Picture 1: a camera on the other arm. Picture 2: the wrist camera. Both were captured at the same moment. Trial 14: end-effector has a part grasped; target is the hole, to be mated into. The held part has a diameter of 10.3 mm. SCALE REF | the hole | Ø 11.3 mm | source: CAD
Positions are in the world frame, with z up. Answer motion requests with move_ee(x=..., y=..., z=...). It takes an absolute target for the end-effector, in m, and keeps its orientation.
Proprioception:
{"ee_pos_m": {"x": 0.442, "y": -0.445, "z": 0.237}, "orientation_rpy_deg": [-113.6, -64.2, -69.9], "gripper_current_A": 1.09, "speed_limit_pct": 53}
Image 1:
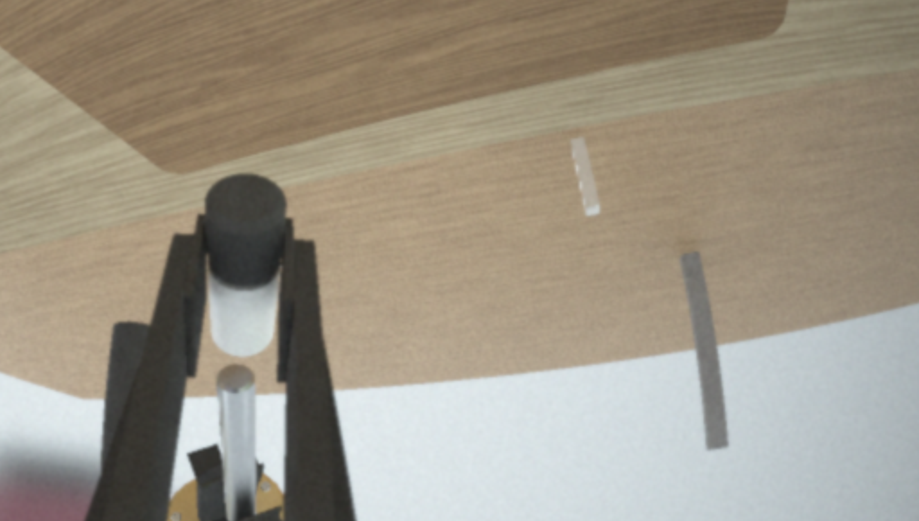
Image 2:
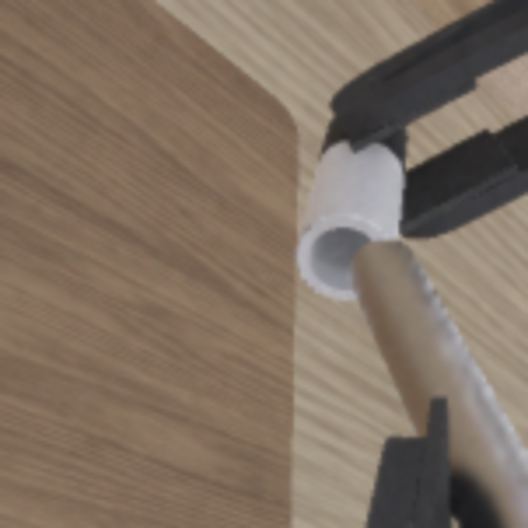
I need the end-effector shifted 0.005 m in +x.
move_ee(x=0.447, y=-0.445, z=0.237)
